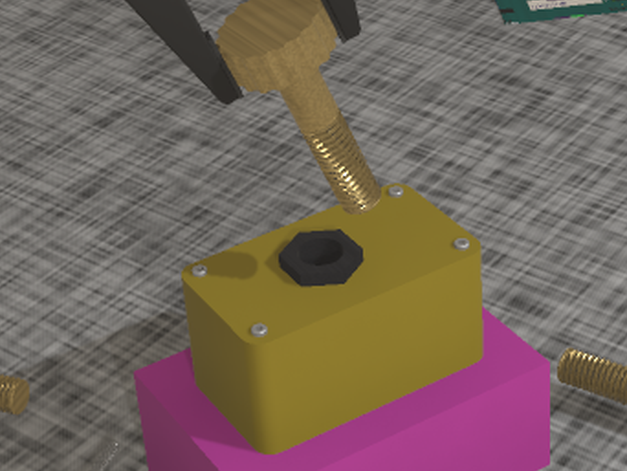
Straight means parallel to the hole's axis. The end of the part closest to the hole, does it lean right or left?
It leans right.
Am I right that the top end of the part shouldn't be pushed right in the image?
No
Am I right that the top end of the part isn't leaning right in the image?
Yes
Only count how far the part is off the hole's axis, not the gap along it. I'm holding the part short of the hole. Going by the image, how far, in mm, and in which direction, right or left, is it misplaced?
12.7 mm, right
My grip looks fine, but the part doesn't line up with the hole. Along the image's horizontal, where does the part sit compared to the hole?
To the right of it.
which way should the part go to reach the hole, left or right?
left
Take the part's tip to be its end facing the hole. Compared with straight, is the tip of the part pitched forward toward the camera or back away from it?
The tip is pitched back away from the camera.
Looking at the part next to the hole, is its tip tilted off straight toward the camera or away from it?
Its tip is tilted off away from the camera.
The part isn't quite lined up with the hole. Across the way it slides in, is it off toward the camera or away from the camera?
toward
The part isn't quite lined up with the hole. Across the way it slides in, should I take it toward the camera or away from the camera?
away
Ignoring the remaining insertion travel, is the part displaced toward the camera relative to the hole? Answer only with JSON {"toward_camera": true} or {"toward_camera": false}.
{"toward_camera": true}
